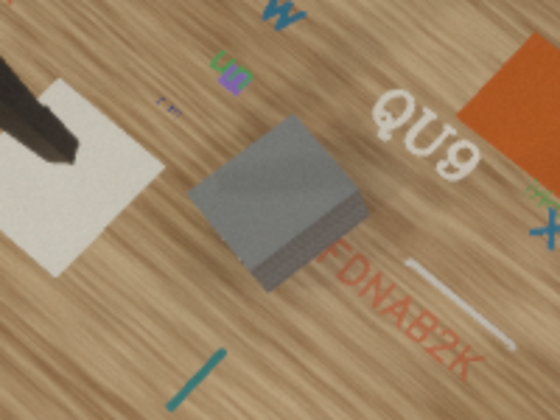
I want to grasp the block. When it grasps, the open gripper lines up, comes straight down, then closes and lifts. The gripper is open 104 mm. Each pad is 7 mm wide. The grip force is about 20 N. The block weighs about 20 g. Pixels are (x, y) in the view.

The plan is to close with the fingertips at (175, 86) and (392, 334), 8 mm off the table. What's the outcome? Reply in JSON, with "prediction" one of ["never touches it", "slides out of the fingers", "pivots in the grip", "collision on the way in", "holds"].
{"prediction": "holds"}
